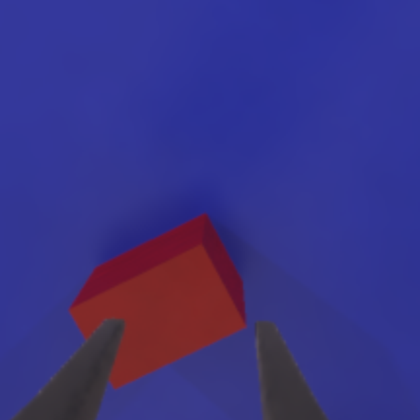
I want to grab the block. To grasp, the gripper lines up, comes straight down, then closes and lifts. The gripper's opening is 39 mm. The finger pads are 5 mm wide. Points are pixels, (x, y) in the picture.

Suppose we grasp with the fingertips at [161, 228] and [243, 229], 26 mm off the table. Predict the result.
It slips out as the fingers close.
